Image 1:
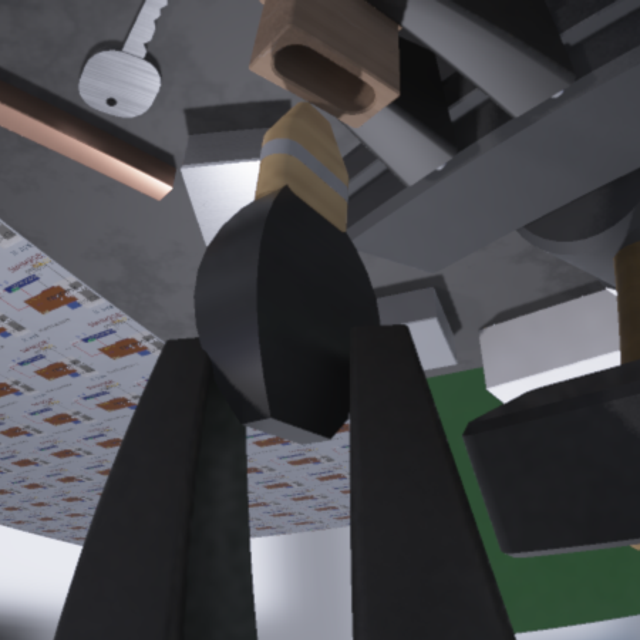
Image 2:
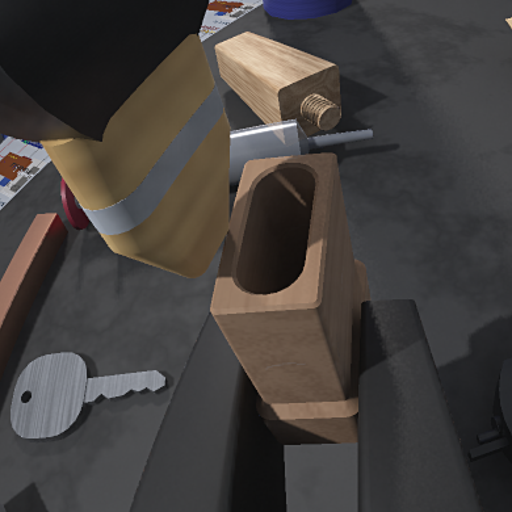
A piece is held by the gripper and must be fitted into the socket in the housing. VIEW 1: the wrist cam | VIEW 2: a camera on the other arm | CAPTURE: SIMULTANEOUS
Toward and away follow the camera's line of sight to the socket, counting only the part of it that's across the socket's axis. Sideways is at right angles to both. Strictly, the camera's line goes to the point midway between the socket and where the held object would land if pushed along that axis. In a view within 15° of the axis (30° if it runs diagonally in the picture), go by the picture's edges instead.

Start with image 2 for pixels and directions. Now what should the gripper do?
Tilt the piece's tail end 2.1° to the right, pivoting on its tip. Twist it 15.8° anticlockwise, as seen from its tail end. Shift the piece 8.2 mm to the right. Then guide it straight in.
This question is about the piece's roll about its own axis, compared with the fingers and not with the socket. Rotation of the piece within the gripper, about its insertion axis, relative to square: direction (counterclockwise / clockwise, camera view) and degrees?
counterclockwise, 29.4°
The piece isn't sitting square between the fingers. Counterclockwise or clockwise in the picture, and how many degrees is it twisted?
Counterclockwise, 29.4°
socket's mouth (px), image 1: [325, 80]
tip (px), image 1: [312, 116]
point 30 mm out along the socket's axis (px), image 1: [315, 224]
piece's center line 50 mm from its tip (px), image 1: [289, 392]
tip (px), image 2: [206, 248]
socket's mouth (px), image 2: [276, 221]
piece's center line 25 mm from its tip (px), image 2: [110, 51]
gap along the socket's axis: 0.2 mm
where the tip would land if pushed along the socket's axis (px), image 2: [207, 250]
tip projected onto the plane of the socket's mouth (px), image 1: [313, 115]
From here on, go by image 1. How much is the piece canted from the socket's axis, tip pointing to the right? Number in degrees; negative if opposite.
1.2
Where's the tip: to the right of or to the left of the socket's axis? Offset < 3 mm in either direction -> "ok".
ok
